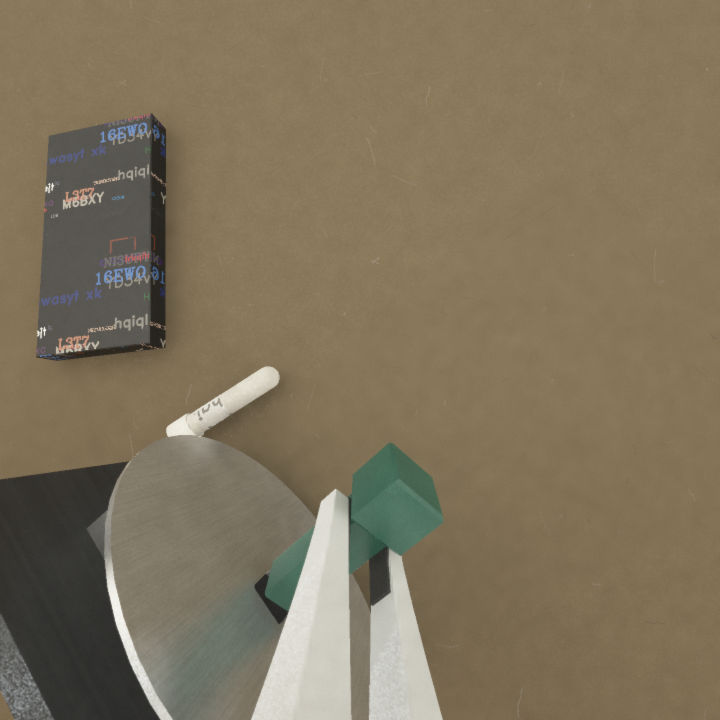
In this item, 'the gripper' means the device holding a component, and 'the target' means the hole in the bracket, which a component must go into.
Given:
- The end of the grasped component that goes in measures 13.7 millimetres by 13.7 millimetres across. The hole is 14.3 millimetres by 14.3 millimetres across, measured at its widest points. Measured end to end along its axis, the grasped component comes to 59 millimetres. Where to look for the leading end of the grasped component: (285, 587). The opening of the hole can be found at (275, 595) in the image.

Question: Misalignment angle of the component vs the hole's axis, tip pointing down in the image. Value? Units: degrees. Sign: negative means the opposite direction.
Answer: -1
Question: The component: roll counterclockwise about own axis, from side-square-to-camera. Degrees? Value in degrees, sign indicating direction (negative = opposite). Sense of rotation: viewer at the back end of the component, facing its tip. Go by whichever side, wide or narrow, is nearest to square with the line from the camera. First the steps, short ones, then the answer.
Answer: Across its tip, its midline runs from (269, 576) to (301, 598)
Square to the camera, that would run from (273, 568) to (297, 607)
So it's rolled about 32° counterclockwise
So: 32
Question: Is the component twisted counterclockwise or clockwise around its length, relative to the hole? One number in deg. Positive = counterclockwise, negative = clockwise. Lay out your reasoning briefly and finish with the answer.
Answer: Across its tip, its midline runs from (269, 576) to (301, 598)
Matched to the hole, that would run from (272, 569) to (298, 605)
So it's rolled about 27° counterclockwise
So: 27
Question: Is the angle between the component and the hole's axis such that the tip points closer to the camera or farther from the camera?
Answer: farther
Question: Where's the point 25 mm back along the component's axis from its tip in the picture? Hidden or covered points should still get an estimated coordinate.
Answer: (337, 544)
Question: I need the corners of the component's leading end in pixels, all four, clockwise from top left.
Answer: (273, 559), (303, 580), (298, 618), (264, 595)
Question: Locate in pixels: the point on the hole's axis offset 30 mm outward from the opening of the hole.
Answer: (344, 535)
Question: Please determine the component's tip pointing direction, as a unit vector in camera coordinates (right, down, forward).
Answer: [-0.70, 0.68, 0.24]
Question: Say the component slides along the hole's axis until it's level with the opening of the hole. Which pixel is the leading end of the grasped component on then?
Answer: (275, 596)
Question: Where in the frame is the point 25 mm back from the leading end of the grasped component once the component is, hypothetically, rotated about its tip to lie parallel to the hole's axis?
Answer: (342, 537)
